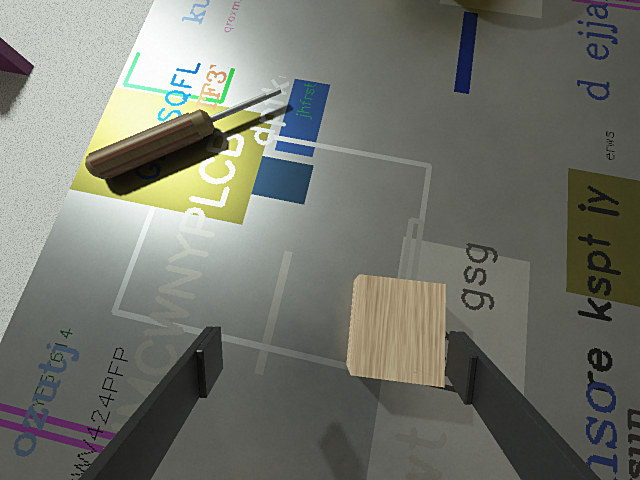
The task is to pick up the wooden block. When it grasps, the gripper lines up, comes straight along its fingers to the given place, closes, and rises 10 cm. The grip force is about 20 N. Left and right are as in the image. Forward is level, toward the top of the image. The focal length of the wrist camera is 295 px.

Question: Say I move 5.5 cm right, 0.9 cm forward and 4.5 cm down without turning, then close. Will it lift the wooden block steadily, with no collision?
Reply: No.
